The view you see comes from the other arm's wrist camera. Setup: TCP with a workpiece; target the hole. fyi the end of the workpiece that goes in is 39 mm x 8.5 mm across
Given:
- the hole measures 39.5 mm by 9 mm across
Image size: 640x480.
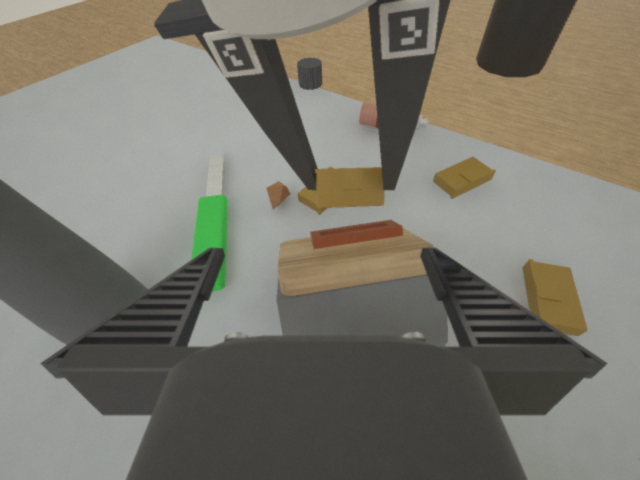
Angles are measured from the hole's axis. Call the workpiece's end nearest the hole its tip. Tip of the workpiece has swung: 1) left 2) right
1
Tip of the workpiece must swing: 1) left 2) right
2
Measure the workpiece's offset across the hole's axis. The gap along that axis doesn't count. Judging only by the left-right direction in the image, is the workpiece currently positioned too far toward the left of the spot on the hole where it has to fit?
Yes
